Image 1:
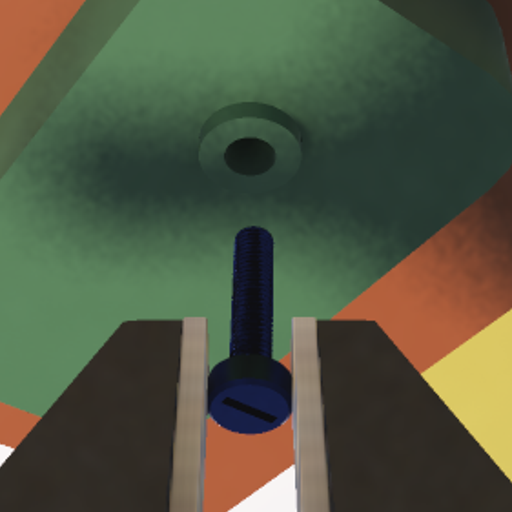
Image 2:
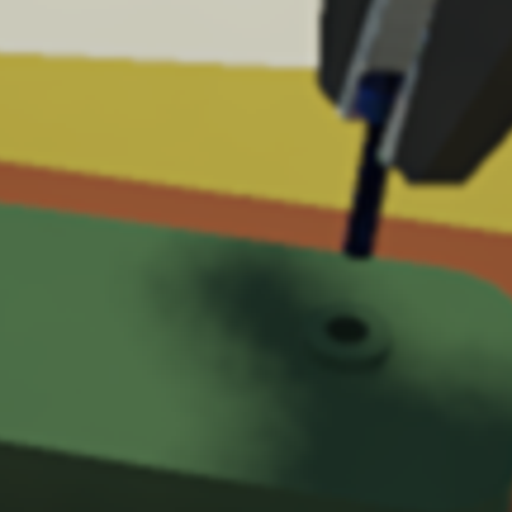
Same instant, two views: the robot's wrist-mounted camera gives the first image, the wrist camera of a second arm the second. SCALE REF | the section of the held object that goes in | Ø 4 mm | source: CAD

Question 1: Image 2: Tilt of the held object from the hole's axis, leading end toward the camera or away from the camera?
toward
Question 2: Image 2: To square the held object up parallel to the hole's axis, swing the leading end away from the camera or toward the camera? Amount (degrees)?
away, 3°
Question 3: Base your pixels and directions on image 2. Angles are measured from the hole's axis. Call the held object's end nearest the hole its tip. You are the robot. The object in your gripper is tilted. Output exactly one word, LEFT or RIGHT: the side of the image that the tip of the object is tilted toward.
LEFT
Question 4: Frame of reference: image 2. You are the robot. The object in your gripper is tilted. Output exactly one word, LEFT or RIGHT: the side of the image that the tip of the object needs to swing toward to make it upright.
RIGHT
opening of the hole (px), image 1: [250, 156]
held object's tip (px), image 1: [254, 239]
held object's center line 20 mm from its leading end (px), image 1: [250, 393]
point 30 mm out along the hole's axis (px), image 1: [247, 385]
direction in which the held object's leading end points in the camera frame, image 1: [0.00, -0.71, 0.70]
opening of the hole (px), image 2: [347, 329]
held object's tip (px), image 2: [357, 253]
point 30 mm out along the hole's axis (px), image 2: [374, 115]
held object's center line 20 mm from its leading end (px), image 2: [387, 99]
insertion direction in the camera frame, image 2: [-0.03, 0.77, 0.63]
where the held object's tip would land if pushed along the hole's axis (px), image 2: [347, 332]
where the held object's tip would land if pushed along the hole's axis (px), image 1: [254, 158]
